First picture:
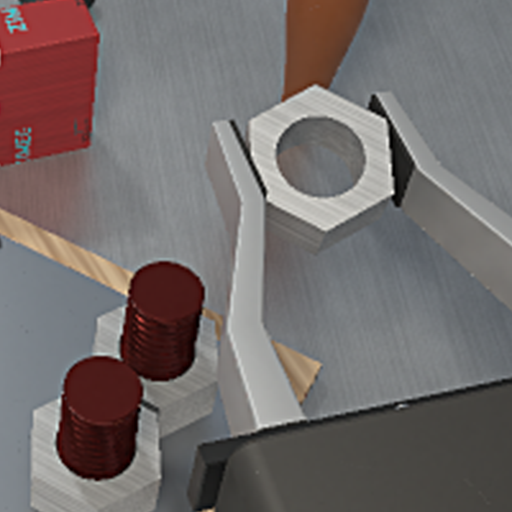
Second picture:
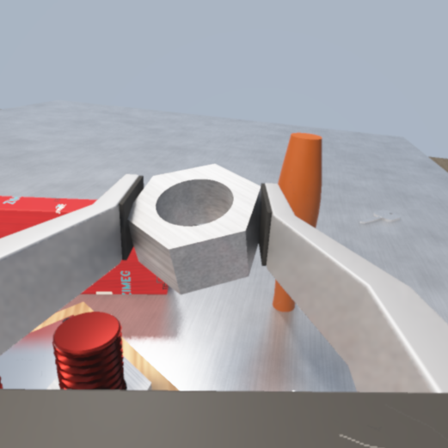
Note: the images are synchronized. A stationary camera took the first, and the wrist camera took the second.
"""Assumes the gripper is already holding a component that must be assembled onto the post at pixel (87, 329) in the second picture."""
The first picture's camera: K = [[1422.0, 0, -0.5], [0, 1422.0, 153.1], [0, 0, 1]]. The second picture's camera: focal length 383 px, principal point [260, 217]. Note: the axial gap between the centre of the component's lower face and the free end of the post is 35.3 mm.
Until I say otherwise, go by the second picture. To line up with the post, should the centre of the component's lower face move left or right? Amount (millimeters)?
41.0 mm left

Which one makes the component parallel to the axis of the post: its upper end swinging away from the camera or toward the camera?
Away

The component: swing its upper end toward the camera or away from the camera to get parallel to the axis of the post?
Away

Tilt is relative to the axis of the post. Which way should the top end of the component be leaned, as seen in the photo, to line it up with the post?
Right

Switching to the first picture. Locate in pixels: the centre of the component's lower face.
[309, 183]

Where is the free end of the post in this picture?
[167, 289]

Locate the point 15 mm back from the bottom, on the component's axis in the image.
[317, 163]

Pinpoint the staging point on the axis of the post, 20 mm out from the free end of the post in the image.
[173, 250]

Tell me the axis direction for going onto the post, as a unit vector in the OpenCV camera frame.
[-0.01, 0.66, 0.75]

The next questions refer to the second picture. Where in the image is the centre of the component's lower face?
[202, 246]

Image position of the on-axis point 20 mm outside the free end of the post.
[82, 284]

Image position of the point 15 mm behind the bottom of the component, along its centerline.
[197, 213]

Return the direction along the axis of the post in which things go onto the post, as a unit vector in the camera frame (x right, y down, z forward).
[-0.09, 0.92, 0.39]

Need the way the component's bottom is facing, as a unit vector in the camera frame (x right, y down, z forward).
[0.03, 0.76, 0.64]

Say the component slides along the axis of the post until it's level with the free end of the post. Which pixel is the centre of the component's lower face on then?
[200, 326]

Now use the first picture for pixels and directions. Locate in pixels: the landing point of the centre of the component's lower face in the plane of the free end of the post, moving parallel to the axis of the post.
[289, 256]

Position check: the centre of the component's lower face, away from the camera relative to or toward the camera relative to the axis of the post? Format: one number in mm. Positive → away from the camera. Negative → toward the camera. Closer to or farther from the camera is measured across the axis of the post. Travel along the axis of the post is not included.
23.3

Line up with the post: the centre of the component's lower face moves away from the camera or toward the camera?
Toward
